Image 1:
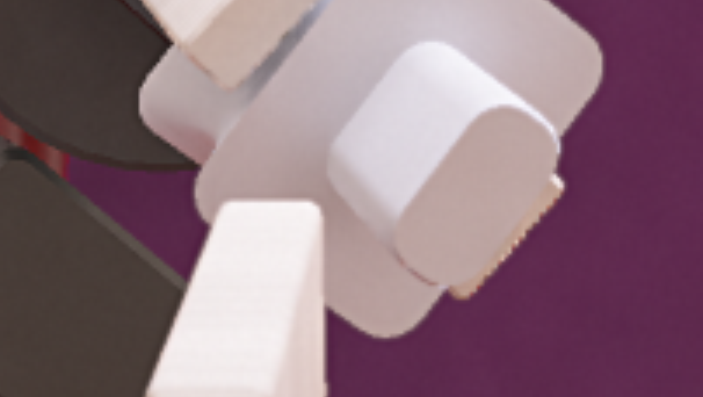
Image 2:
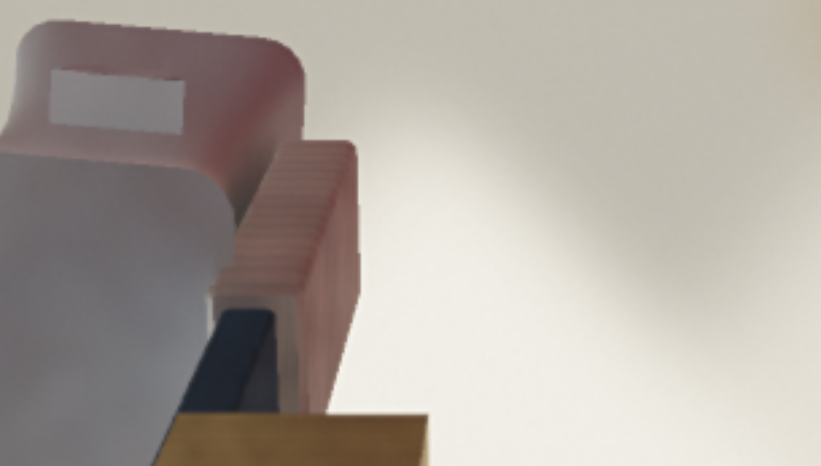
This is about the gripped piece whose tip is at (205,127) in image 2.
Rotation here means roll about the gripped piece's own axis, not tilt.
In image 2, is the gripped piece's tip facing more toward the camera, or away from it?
away
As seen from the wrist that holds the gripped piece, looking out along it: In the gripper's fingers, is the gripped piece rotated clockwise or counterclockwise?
clockwise
